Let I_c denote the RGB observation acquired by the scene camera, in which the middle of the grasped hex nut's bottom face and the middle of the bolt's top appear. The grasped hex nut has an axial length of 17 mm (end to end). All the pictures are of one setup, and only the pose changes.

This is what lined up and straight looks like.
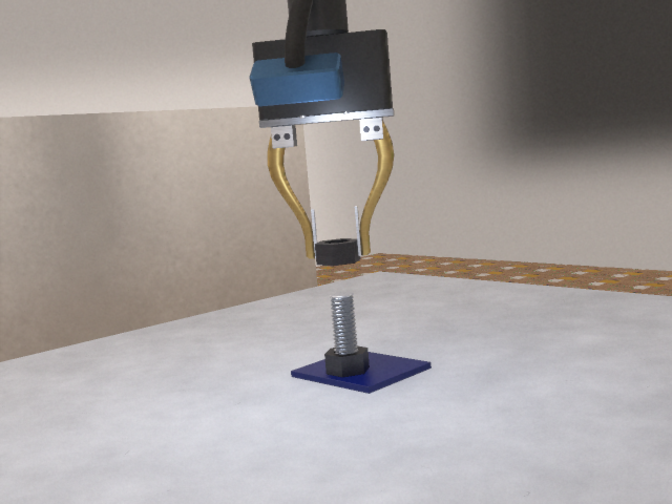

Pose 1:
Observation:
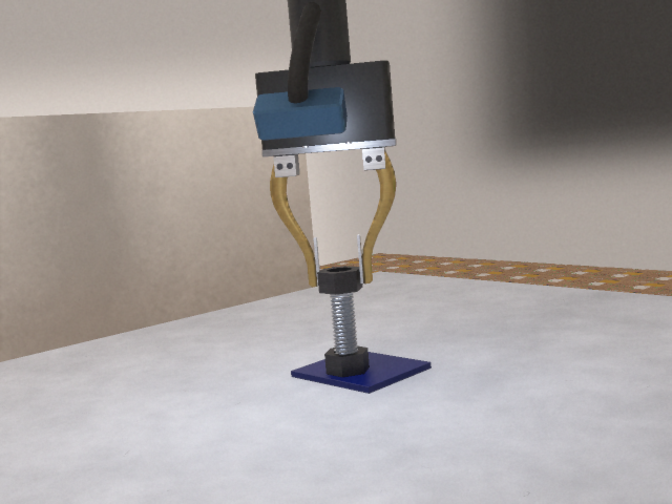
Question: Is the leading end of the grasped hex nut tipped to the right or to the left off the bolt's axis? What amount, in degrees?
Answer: 0°

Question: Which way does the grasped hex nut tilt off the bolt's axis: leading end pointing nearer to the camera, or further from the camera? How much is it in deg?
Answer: 0°

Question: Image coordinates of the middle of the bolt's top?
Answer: [341, 294]

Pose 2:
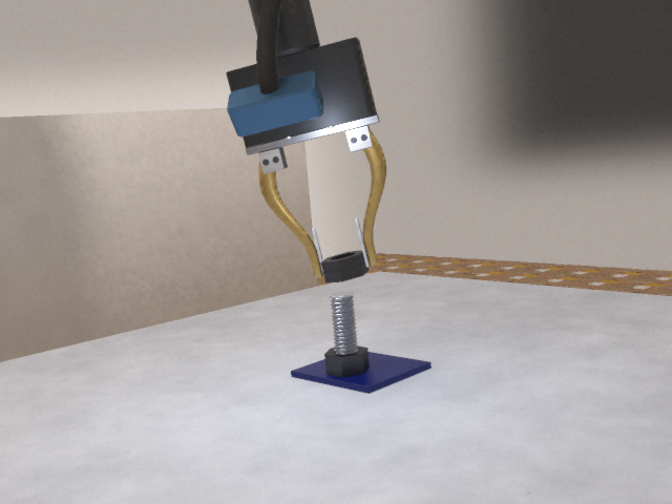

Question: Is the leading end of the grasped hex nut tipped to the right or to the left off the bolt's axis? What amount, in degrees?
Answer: Right, 9°

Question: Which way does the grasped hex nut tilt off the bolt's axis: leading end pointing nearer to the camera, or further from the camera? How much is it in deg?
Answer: 0°

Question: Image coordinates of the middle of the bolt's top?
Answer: [341, 294]

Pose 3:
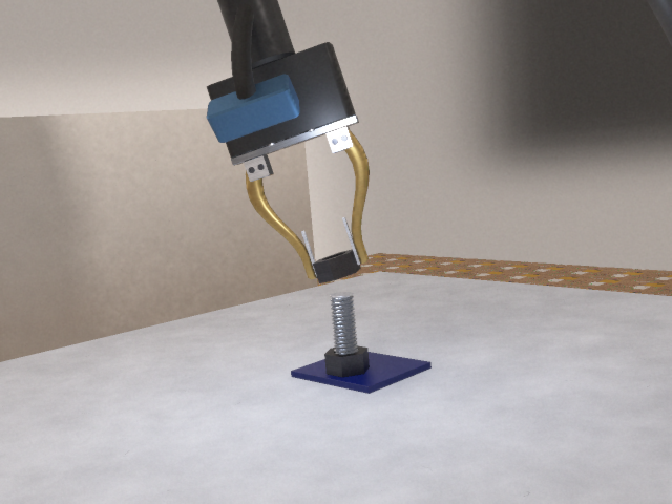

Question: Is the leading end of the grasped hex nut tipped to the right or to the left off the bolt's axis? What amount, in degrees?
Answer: Right, 14°

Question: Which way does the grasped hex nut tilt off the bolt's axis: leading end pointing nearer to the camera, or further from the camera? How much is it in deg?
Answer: Nearer, 3°

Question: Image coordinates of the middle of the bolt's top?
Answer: [341, 294]
